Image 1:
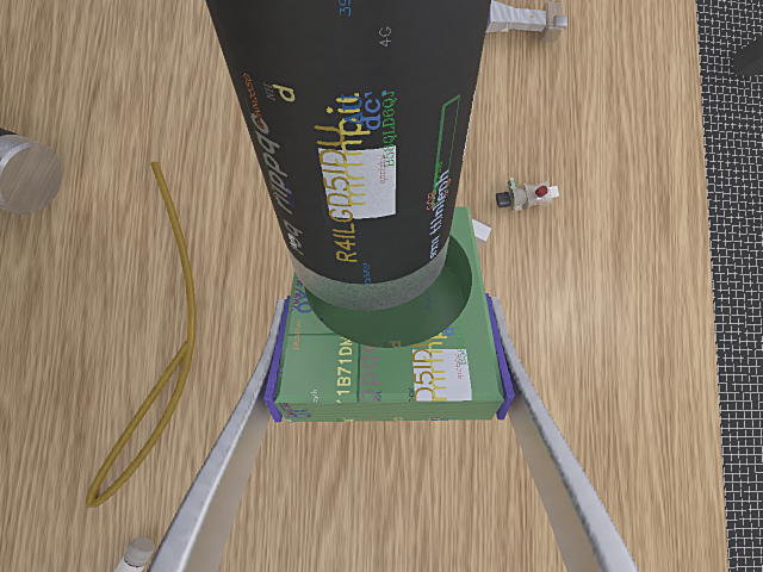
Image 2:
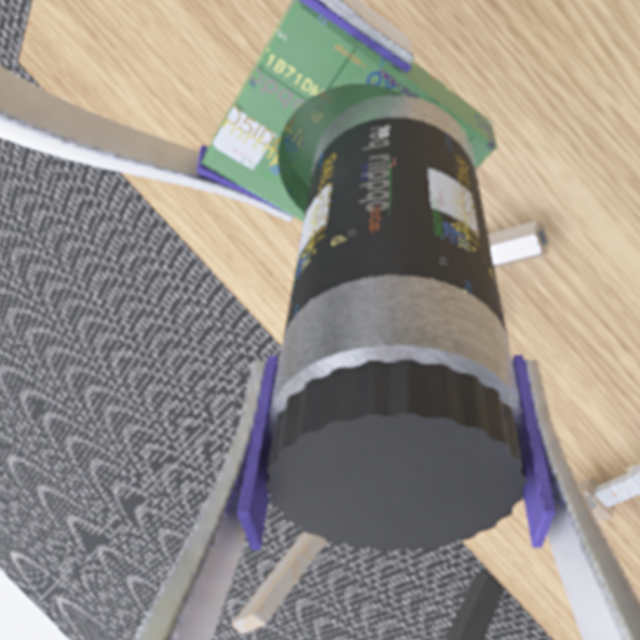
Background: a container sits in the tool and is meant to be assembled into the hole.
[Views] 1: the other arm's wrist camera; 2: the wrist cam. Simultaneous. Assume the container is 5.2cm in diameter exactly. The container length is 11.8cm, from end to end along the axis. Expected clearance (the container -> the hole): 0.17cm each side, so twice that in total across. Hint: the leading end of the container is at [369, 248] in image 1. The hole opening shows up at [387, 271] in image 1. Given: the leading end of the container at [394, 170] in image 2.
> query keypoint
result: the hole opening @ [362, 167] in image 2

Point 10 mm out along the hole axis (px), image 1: [387, 252]
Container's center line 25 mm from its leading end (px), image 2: [394, 214]
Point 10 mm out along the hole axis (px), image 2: [360, 183]
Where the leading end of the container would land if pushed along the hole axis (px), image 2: [394, 167]
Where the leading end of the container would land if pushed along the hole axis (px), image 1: [369, 251]

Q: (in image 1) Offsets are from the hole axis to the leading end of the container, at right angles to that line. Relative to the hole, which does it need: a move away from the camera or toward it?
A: toward
